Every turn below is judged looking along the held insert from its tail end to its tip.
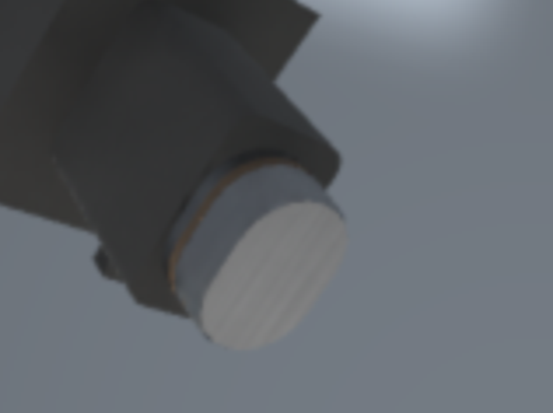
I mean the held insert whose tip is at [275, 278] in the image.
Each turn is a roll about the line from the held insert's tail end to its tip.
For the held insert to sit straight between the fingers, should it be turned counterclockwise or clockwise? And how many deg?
19 degrees counterclockwise
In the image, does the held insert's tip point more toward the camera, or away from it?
toward
